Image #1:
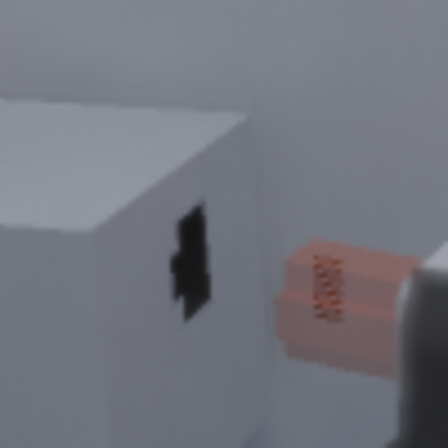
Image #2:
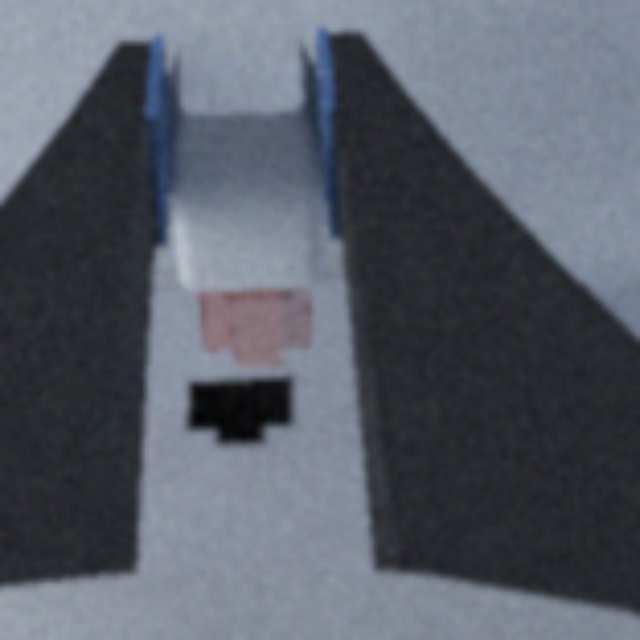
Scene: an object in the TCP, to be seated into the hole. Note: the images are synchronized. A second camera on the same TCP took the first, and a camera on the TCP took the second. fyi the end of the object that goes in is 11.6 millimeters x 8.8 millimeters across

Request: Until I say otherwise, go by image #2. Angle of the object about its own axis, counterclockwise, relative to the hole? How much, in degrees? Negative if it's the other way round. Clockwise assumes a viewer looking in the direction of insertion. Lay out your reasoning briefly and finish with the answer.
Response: Across its tip, its midline runs from (204, 328) to (311, 324)
Matched to the hole, that would run from (204, 326) to (311, 325)
So it's rolled about 2° counterclockwise
Answer: 2

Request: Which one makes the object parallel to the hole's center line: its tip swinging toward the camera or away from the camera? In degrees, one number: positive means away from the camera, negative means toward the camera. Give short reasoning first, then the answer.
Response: If it were straight, the object would be seen about 43° from end-on
It's seen about 37° from end-on
Its rear end leans 43 - 37 = 6° toward the camera, so its tip points away from the camera
Answer: -6

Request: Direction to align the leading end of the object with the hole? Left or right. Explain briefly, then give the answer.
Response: Tip at (257, 326), hole at (240, 403)
Gap along the axis ≈ 12.0 mm
Pushed straight in, it lands at (269, 400)
Its miss has a component of 29.0 px right
Scale that way ≈ 8.92 px/mm
Offset = 29.0 / 8.92 = 3.3 mm
Answer: left
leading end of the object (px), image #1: (297, 297)
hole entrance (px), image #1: (194, 261)
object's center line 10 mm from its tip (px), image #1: (379, 313)
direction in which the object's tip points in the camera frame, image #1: [-0.94, -0.14, 0.31]
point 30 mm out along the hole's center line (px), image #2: (207, 207)
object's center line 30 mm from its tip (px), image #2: (245, 136)
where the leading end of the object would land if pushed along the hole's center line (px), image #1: (196, 288)
